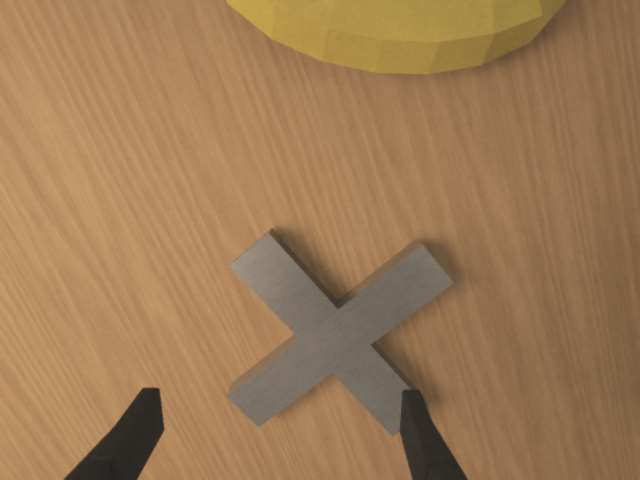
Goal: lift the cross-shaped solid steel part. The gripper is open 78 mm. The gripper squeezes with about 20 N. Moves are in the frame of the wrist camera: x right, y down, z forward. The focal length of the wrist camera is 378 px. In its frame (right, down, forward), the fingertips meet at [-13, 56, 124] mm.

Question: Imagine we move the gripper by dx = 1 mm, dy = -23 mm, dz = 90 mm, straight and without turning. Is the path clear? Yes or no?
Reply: No

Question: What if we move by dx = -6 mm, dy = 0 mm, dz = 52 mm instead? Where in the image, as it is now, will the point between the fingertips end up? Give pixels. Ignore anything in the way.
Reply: [280, 359]

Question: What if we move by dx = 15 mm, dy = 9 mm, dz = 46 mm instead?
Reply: [325, 383]

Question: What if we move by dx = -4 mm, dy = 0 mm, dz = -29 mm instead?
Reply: [254, 461]

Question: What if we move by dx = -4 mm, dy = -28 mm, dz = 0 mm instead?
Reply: [269, 324]
